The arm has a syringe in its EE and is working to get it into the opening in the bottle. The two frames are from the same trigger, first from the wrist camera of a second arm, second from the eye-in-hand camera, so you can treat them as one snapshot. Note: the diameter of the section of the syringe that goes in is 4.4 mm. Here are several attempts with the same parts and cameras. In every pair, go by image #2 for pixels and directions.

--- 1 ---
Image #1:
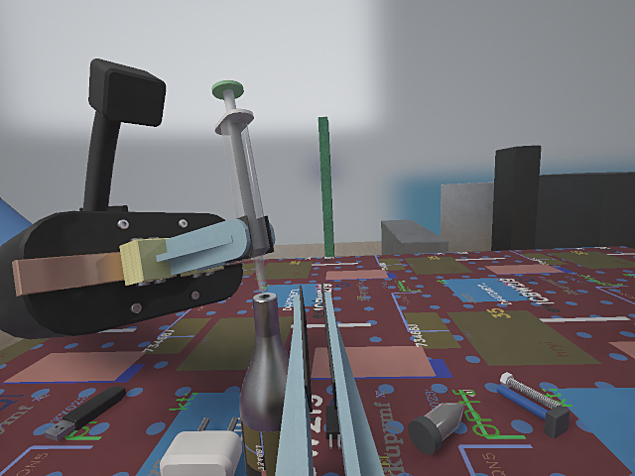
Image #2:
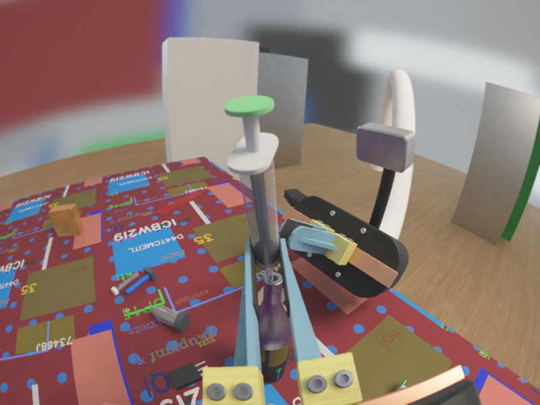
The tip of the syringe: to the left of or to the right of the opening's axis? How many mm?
1.7 mm left

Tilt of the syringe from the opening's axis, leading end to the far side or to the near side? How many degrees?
15 deg to the far side
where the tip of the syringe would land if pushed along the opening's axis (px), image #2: (269, 281)

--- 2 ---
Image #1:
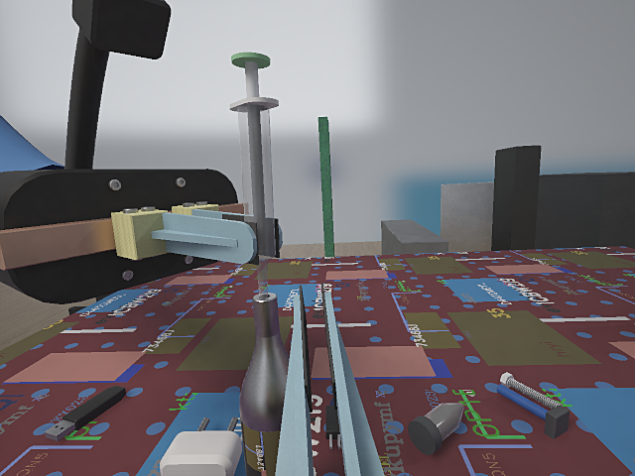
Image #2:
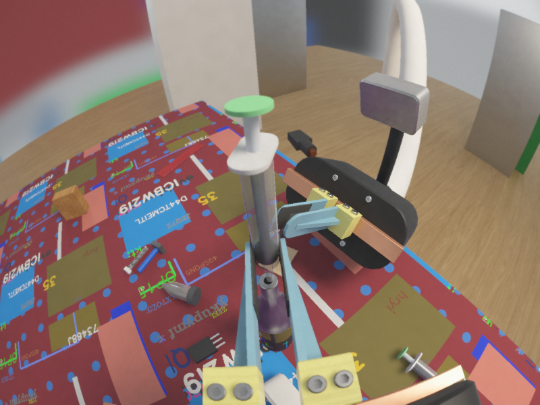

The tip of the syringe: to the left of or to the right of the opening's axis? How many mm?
1.1 mm right

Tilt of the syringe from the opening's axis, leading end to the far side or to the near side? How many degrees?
2 deg to the near side
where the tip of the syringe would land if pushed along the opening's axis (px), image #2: (270, 279)

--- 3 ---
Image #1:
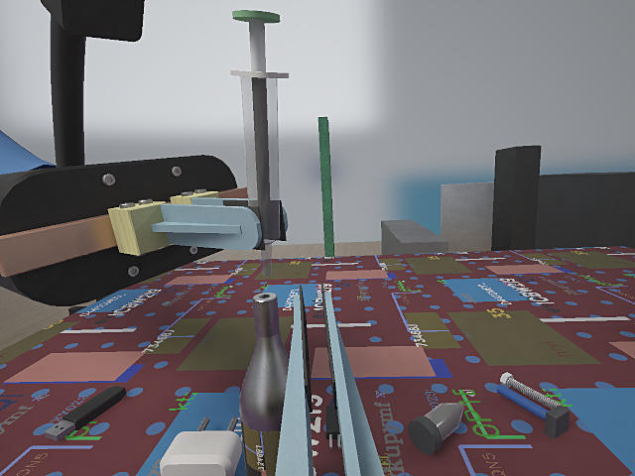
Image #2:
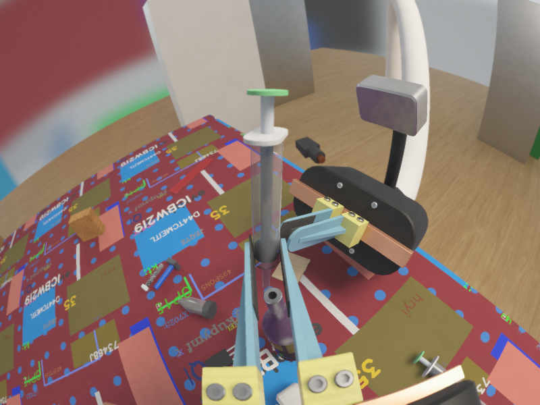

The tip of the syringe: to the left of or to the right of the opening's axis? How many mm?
1.5 mm left

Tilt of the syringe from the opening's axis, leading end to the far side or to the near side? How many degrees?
11 deg to the near side
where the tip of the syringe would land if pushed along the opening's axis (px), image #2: (269, 294)
